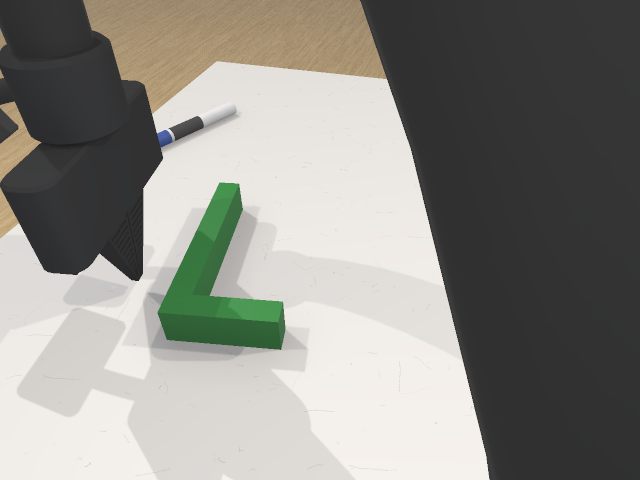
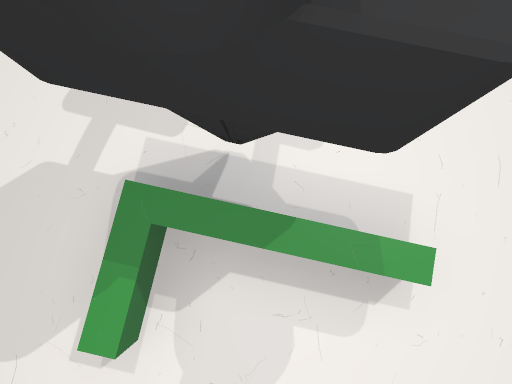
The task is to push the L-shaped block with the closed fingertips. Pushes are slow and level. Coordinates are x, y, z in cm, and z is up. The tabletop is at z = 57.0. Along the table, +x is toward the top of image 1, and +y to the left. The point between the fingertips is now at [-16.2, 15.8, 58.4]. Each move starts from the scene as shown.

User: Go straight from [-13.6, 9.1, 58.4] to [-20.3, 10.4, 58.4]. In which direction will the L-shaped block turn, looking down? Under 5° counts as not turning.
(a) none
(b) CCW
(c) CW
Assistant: a

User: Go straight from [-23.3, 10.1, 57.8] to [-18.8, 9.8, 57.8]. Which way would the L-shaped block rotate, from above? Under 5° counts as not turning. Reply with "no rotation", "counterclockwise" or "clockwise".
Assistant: no rotation

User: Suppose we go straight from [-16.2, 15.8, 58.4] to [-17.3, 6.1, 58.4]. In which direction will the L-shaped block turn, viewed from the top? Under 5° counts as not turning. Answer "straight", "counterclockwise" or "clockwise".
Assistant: counterclockwise

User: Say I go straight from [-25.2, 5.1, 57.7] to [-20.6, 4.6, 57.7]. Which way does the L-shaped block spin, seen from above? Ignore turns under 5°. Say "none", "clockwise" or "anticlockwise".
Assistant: anticlockwise

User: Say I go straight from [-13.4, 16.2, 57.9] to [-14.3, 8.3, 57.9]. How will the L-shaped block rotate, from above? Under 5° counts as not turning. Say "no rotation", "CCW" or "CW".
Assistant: CW

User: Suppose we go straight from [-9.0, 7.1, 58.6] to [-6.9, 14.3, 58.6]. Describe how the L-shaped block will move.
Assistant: It slides, and turns counterclockwise by about 25° (seen from above).
